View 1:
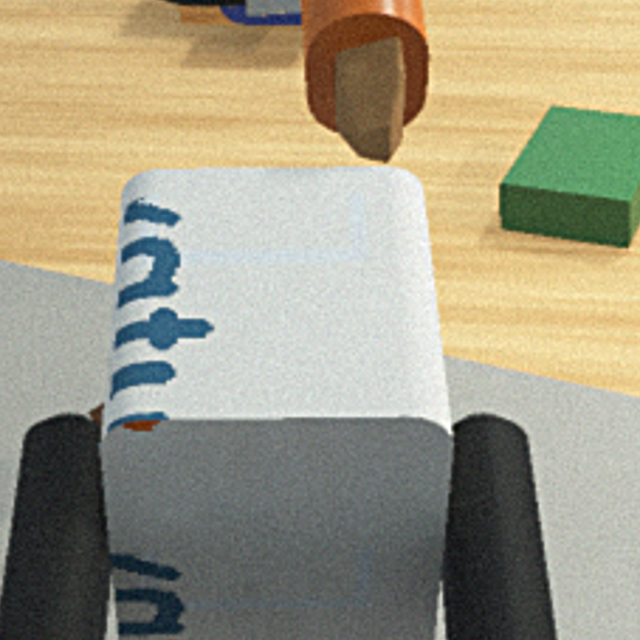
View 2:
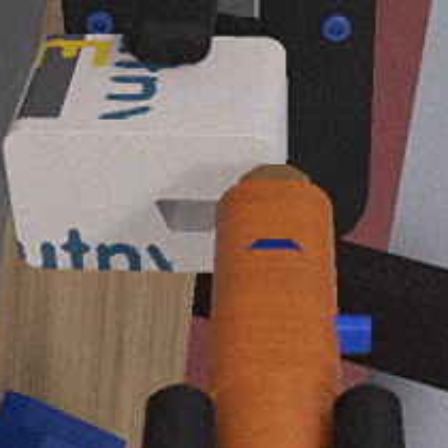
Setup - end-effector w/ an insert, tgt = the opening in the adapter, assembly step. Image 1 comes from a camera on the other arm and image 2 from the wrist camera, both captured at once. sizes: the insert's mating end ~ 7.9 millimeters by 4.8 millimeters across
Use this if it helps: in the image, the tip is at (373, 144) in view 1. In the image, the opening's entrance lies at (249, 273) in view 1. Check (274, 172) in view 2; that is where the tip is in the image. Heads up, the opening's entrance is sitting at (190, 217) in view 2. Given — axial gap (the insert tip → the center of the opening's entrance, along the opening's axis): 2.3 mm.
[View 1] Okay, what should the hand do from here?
Swing the insert's tail end 2.9° further from the camera, pivoting on its tip. Move the insert 9.3 mm to the left and 10.0 mm further from the camera. Then push it straight in.
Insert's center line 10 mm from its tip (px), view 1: (364, 47)
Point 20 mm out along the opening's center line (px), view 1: (248, 90)
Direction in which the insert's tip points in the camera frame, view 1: [0.03, 0.62, -0.78]
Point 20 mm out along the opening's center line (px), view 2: (169, 338)
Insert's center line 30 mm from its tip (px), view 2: (274, 371)
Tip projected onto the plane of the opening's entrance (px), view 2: (275, 160)
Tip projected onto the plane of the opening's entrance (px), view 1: (375, 168)
